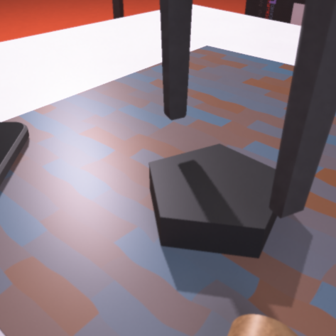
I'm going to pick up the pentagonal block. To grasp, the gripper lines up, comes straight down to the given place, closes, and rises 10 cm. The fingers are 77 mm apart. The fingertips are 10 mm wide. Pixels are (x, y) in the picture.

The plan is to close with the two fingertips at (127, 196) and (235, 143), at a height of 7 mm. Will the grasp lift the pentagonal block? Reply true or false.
false
